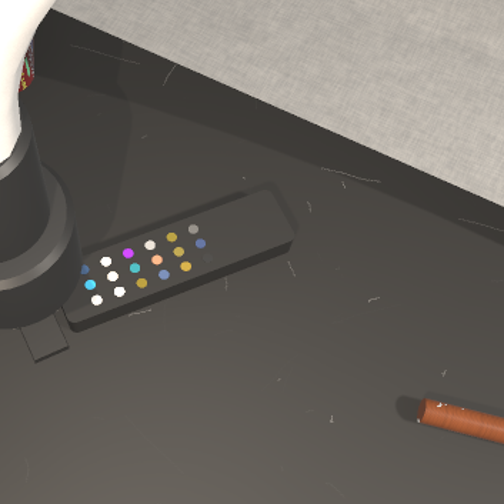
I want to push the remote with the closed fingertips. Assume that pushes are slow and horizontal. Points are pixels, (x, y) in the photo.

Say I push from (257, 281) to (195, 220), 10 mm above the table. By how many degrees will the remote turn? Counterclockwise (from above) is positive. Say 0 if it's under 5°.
30
